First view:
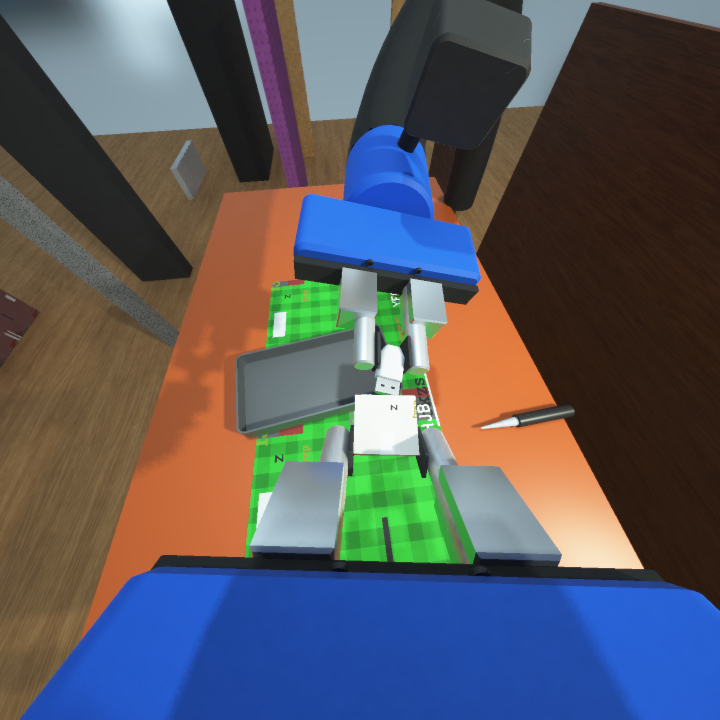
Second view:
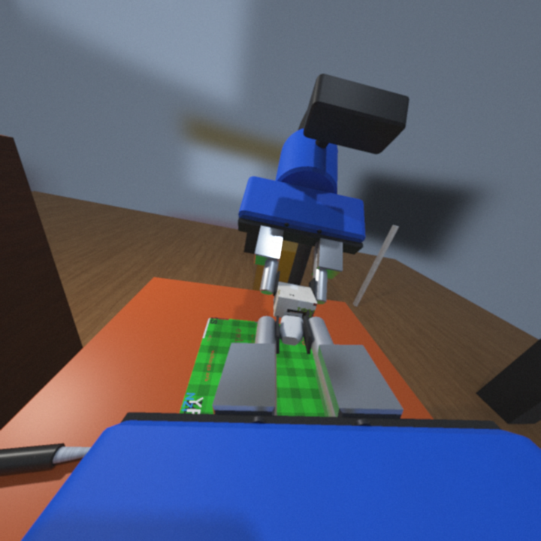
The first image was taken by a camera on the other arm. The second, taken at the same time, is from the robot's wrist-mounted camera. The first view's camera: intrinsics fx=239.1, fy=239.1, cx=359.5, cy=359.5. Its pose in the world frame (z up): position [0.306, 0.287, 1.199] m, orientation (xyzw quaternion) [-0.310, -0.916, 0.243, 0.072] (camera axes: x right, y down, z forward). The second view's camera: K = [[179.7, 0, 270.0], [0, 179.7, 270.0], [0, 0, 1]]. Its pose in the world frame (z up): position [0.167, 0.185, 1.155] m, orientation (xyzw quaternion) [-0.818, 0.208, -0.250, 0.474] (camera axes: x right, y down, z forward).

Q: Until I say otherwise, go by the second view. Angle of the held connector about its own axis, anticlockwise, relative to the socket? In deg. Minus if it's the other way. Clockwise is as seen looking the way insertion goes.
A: 10
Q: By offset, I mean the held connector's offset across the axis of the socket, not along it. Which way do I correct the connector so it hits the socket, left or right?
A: right
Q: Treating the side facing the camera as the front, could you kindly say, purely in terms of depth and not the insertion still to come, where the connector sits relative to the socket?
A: In front of it
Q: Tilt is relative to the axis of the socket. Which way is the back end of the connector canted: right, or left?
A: It's canted left.
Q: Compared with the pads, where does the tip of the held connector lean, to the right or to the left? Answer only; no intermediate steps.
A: right
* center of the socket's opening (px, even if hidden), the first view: (380, 400)
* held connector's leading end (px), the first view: (385, 394)
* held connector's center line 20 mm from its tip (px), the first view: (390, 363)
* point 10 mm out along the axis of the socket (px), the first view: (380, 384)
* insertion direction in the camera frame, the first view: [-0.02, 0.92, -0.40]
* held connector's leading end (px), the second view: (292, 315)
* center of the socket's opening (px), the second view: (296, 313)
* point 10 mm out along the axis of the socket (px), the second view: (297, 321)
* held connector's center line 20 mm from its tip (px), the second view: (291, 330)
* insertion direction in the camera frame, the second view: [0.02, -0.34, 0.94]
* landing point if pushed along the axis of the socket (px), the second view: (292, 312)
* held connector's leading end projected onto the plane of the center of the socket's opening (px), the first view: (385, 400)
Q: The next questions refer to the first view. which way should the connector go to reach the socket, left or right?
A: left
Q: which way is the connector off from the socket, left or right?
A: right
